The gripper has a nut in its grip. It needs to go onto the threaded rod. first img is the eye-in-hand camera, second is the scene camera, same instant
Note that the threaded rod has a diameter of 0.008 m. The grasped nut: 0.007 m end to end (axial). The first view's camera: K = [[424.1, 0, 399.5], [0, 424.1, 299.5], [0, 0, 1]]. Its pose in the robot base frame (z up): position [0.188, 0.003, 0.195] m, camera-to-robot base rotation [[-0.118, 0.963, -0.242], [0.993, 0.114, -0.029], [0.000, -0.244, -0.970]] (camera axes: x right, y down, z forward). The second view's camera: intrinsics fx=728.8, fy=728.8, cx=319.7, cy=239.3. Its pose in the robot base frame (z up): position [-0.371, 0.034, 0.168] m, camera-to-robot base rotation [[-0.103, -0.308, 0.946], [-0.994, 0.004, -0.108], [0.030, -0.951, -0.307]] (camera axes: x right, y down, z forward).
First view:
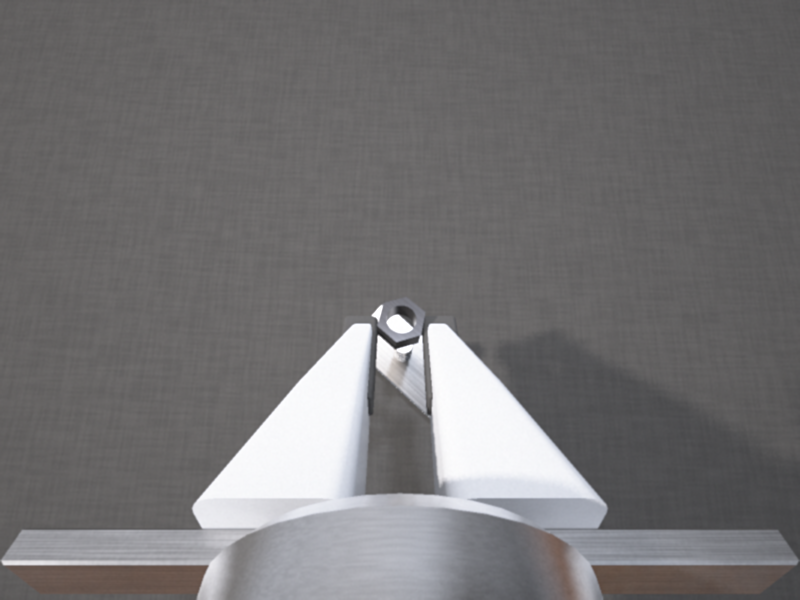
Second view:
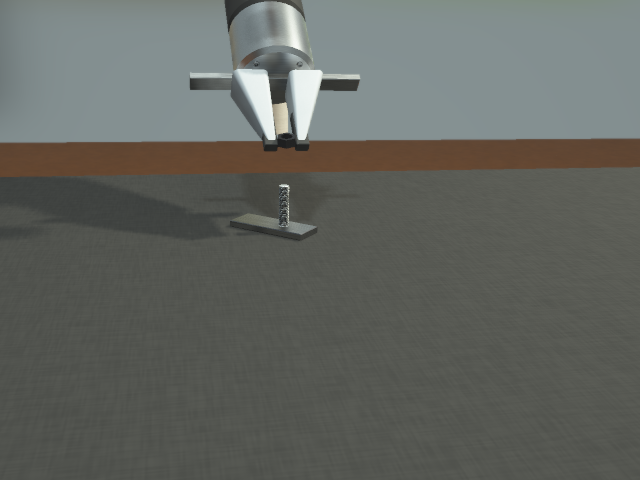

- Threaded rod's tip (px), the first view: [403, 342]
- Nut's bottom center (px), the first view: [400, 328]
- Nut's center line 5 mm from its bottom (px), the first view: [401, 321]
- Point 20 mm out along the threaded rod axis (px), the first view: [404, 333]
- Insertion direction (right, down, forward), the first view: [0.00, 0.24, 0.97]
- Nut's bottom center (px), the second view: [286, 144]
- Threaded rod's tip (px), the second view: [284, 185]
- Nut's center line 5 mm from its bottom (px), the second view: [286, 138]
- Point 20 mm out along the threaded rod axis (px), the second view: [284, 159]
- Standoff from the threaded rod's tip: 31 mm
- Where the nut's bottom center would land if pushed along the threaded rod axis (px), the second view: [285, 185]
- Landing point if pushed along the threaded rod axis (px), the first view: [400, 342]
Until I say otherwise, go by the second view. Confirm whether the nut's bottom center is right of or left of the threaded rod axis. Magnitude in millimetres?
1 mm right
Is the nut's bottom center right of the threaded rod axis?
Yes
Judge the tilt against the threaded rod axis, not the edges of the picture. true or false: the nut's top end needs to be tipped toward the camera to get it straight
false
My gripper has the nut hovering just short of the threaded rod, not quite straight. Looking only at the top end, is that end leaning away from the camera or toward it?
Toward the camera.
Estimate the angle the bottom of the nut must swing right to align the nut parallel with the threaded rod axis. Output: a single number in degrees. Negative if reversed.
-1
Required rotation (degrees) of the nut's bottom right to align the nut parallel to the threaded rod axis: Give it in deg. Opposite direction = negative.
-1
